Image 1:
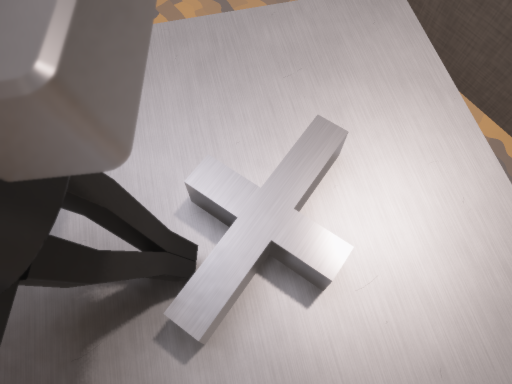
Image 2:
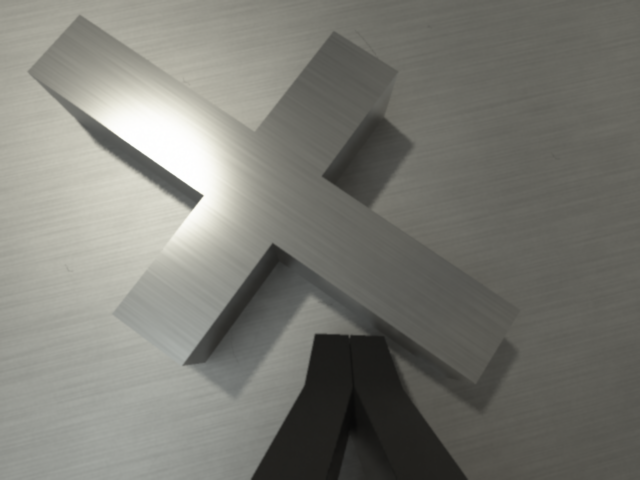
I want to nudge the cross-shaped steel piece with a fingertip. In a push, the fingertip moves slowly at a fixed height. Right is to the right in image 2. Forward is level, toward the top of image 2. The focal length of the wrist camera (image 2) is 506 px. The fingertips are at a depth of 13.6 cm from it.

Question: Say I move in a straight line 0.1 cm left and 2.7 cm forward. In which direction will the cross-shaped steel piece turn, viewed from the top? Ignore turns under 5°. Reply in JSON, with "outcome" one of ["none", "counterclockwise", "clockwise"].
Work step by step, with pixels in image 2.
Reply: The push goes from (347, 357) to (343, 258).
In image 2, it goes mostly up.
The center of mass is at (267, 201). Projected to the push's height, it's at (269, 206).
The push's line passes right of the center of mass.
Pushing up, right of the center of mass, turns it counterclockwise.
Answer: {"outcome": "counterclockwise"}
